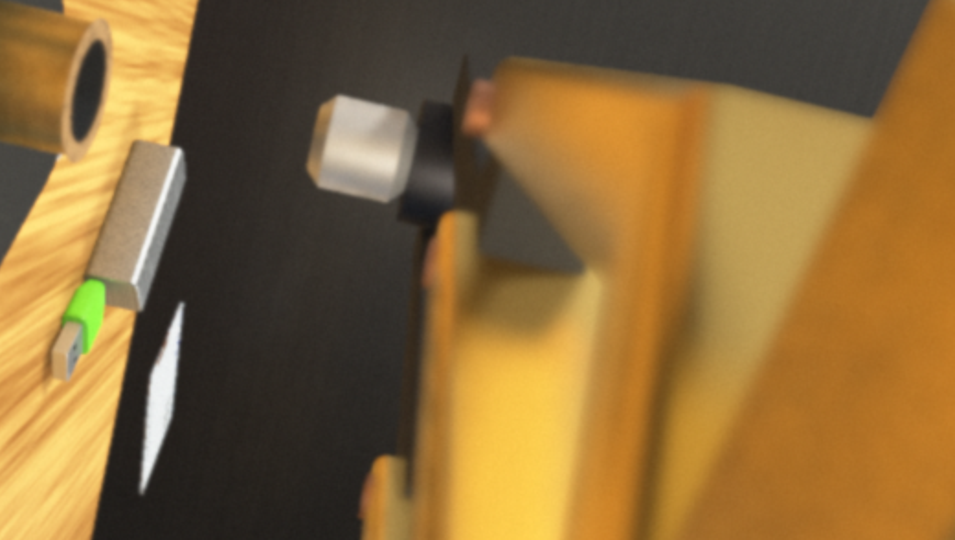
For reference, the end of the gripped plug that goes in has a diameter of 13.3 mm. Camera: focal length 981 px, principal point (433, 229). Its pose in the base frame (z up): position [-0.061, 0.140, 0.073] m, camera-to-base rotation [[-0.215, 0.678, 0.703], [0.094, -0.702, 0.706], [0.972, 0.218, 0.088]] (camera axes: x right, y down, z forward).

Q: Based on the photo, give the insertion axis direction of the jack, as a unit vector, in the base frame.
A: [0.00, 0.00, -1.00]
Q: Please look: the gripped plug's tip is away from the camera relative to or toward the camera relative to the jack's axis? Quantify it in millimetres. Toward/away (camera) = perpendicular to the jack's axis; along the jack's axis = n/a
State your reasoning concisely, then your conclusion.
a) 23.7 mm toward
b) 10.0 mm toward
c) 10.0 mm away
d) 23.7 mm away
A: Tip at (314, 138), jack at (88, 91)
Gap along the axis ≈ 29.1 mm
Pushed straight in, it lands at (109, 91)
Its miss has a component of 20.3 px away from the camera
Scale that way ≈ 2.03 px/mm
Offset = 20.3 / 2.03 = 10.0 mm
Final answer: c
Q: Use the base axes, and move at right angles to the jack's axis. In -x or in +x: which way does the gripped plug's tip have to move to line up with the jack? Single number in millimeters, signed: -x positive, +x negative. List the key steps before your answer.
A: Move down in the image ≈ 0.6 mm, along [0.75, -0.66, 0.00]
Move away from the camera ≈ -10.0 mm, along [0.66, 0.75, 0.00]
x: 0.6 × 0.75 + -10.0 × 0.66 = -6.2 mm
Final answer: 6.2
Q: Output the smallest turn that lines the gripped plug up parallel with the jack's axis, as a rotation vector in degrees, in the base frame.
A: [0, 0, 0]
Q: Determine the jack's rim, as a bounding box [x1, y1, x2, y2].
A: [69, 38, 106, 142]
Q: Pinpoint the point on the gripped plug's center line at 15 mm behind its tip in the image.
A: (417, 161)
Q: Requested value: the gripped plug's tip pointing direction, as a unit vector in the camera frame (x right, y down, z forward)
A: [-0.97, -0.22, -0.09]
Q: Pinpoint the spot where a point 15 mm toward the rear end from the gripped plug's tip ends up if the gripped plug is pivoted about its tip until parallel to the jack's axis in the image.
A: (417, 161)
